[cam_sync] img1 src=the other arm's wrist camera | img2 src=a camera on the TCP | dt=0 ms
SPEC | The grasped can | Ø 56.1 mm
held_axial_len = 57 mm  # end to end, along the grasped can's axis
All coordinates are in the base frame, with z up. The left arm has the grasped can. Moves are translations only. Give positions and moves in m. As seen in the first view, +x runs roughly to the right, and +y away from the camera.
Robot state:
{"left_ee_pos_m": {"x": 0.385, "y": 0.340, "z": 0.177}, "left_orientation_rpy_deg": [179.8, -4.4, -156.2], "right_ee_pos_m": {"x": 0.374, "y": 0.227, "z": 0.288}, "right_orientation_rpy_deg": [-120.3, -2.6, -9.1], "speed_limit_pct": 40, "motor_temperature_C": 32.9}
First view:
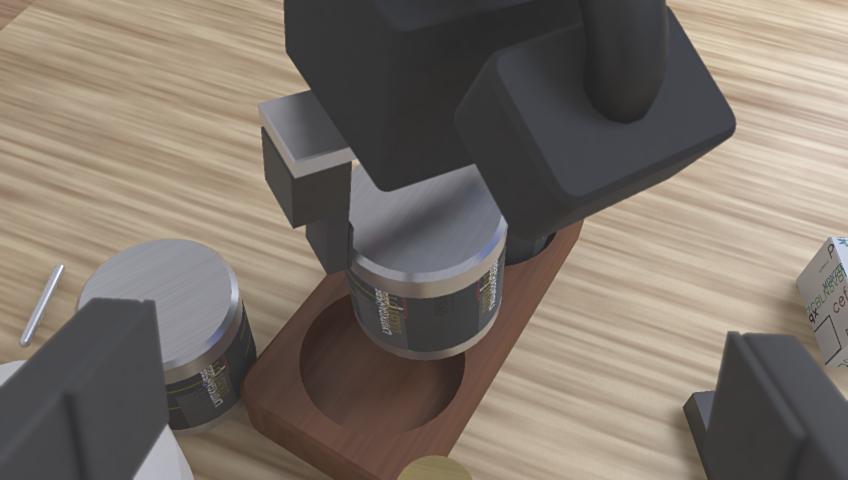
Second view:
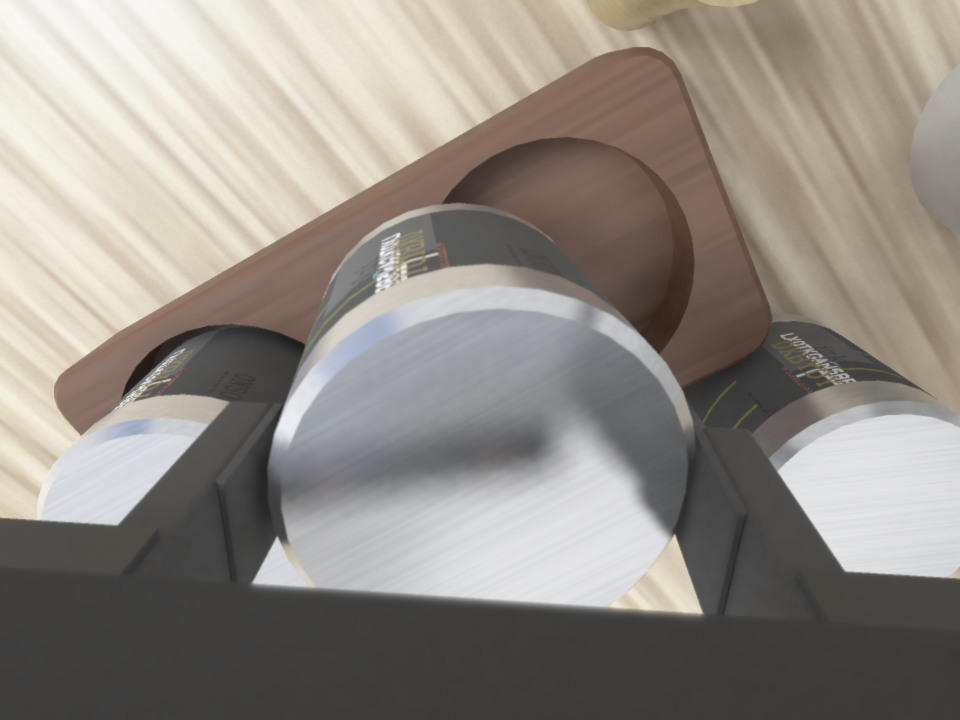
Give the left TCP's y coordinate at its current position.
0.340
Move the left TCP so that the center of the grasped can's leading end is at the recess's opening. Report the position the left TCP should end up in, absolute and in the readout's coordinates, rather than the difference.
{"x": 0.367, "y": 0.324, "z": 0.161}
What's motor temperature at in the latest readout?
32.9 C
